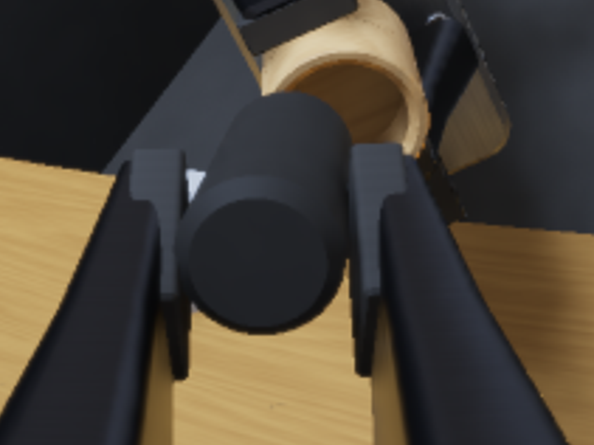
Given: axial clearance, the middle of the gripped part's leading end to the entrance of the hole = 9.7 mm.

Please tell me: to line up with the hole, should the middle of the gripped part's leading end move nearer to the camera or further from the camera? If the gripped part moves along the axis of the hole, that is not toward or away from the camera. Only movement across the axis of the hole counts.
Further
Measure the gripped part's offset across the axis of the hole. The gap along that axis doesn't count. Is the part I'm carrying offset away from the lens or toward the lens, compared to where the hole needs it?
It's offset toward the lens.
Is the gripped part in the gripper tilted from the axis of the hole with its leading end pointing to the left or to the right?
Right
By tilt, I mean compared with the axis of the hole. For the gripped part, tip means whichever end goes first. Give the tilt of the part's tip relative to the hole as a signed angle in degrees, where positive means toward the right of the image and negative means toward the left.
+4°
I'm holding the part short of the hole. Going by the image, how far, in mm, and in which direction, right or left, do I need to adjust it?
8 mm, right
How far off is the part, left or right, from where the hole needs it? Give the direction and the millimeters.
8 mm left
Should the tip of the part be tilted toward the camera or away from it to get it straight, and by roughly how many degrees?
Toward the camera, 14°
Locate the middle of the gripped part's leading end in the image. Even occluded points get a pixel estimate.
(289, 150)
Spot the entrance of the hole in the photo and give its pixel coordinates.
(345, 126)
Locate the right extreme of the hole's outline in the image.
(410, 121)
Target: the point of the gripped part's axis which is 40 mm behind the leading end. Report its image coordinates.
(259, 256)
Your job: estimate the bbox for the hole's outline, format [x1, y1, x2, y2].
[280, 67, 410, 182]
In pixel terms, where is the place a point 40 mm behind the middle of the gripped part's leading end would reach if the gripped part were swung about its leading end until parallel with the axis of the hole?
(292, 336)
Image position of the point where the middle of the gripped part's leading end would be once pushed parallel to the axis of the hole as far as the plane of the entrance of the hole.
(288, 117)
